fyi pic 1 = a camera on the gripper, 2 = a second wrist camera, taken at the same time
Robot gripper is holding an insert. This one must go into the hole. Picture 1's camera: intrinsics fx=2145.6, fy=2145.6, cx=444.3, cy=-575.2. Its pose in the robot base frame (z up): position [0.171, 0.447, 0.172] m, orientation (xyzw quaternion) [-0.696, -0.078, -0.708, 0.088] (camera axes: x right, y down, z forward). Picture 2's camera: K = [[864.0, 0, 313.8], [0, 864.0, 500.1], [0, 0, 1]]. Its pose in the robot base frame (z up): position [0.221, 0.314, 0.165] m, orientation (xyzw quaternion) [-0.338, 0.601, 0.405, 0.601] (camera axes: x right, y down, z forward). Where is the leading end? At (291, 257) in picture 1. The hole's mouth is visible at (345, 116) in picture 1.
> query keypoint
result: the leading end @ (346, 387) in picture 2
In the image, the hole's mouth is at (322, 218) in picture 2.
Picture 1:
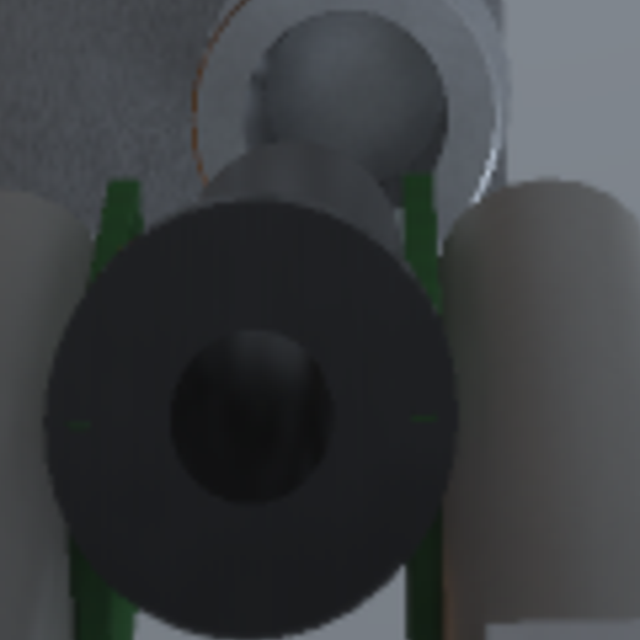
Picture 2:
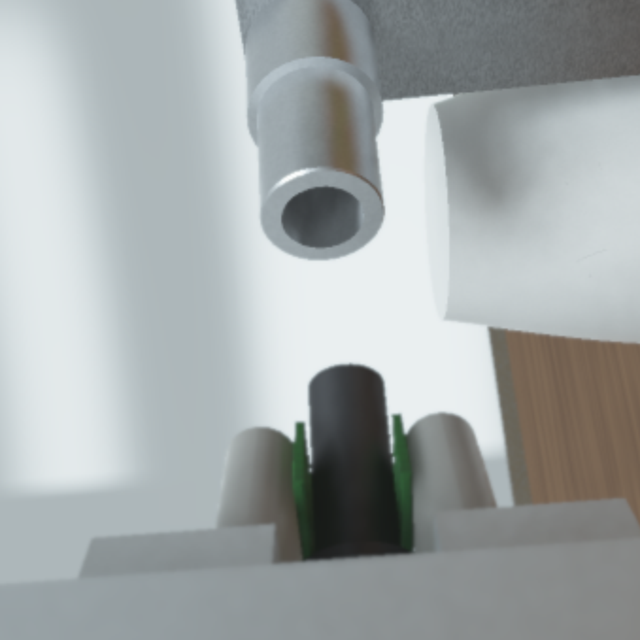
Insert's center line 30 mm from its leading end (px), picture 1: (257, 392)
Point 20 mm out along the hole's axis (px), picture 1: (336, 140)
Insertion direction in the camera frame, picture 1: [-0.02, 0.23, 0.97]
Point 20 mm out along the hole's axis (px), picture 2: (328, 303)
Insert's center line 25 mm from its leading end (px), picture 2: (356, 525)
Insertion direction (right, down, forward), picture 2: [-0.05, -0.89, 0.45]
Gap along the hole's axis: 40.9 mm
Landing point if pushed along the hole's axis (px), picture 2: (331, 199)
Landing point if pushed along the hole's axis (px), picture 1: (320, 178)
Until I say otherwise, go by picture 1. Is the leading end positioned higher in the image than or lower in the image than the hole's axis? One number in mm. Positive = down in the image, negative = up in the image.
4.4
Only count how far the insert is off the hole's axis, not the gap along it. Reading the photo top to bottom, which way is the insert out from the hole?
Toward the bottom
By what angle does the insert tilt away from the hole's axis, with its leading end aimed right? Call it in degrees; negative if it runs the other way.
0
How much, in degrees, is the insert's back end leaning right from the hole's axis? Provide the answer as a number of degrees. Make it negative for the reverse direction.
0
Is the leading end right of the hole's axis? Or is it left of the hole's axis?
Left
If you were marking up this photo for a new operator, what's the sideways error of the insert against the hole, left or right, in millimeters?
Left, 1.8 mm
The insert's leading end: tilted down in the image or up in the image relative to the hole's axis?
Up
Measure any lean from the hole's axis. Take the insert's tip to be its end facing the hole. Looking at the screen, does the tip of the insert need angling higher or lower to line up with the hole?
Lower
